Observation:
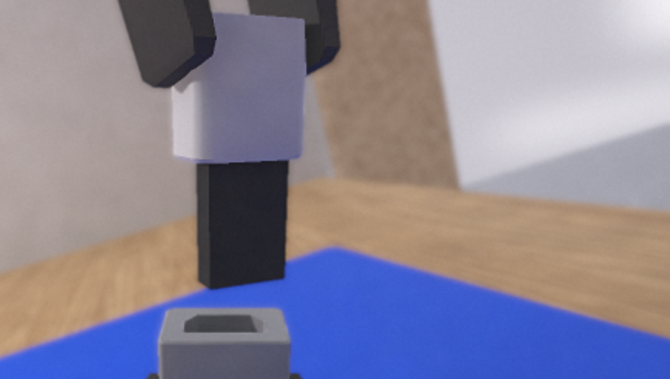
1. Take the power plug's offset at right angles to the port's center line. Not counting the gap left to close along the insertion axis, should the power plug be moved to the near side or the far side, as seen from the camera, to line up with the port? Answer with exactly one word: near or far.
far
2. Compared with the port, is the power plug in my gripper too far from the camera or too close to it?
It's too close to the camera.
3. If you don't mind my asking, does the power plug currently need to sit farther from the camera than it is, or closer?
farther
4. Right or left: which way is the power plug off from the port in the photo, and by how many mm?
Right, 2 mm
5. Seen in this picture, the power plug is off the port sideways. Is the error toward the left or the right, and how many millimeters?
Toward the right, 2 mm
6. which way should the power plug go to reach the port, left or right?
left
